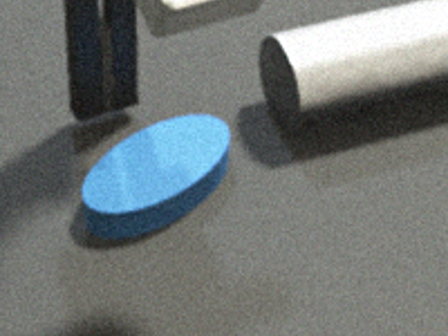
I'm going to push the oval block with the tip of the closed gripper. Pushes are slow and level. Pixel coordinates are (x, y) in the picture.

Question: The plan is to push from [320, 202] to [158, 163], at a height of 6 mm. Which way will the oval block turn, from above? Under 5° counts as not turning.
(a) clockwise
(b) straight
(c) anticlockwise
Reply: c
